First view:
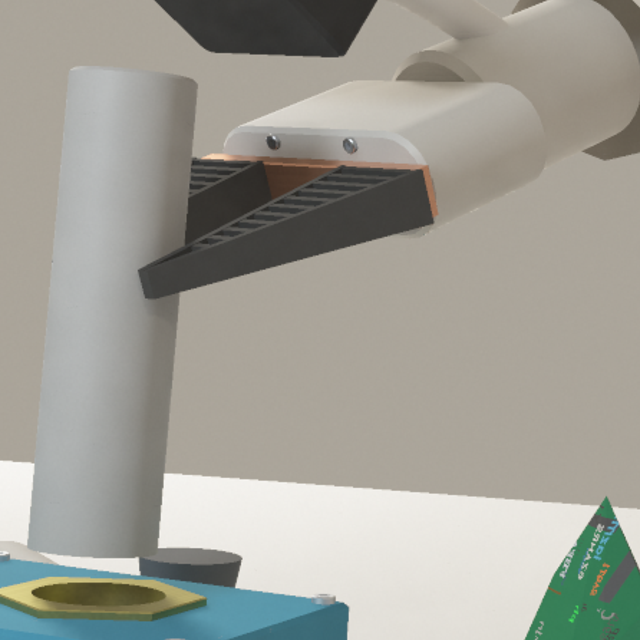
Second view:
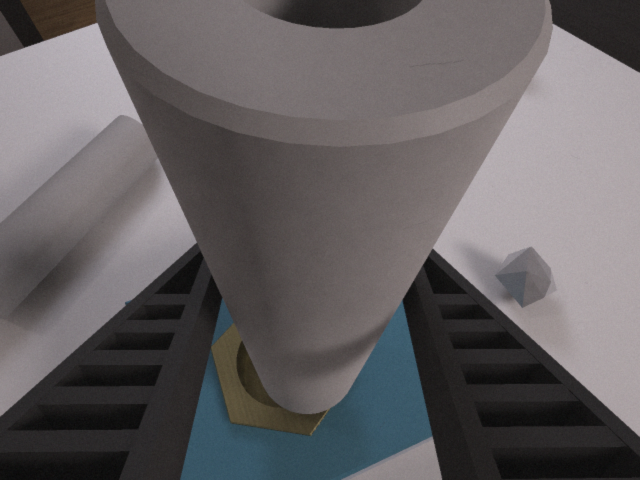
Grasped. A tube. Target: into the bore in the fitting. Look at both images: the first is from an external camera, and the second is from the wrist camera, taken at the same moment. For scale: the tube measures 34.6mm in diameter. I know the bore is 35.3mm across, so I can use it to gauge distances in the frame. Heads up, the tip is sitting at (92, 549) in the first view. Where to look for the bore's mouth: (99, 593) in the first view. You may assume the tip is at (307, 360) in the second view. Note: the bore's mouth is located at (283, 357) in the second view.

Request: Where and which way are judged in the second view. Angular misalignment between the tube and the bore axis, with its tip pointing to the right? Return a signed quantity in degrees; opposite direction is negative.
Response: -1
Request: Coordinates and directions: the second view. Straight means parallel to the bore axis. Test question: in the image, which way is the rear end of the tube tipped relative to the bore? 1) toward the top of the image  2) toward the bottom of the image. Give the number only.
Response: 2
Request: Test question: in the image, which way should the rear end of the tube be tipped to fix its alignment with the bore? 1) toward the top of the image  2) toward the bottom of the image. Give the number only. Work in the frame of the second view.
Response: 1
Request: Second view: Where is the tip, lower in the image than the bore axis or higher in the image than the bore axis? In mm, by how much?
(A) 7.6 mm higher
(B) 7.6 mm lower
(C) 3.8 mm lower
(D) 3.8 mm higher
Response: C
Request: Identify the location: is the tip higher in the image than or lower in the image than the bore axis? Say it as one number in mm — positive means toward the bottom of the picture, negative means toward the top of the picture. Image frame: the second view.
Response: 3.8
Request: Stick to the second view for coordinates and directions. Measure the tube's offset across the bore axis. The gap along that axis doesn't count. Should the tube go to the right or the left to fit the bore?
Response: It should go to the left.
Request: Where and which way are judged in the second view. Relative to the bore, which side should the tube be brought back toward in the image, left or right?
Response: Left
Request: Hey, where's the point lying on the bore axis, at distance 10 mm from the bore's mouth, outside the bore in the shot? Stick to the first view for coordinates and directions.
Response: (101, 556)
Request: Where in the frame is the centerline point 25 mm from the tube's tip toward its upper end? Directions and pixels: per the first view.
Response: (100, 458)
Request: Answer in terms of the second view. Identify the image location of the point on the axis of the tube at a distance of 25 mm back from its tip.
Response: (308, 341)
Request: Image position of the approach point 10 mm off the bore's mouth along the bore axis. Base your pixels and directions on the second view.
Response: (281, 350)
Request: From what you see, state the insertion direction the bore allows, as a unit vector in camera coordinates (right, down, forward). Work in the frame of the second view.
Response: [-0.02, 0.53, 0.85]
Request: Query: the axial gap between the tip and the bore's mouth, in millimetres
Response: 10.2
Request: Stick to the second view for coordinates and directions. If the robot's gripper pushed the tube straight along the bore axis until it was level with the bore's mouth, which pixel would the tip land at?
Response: (308, 368)
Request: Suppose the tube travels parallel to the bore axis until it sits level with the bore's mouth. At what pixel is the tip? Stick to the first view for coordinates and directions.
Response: (90, 587)
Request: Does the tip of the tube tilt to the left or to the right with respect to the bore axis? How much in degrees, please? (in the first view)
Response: 1° left
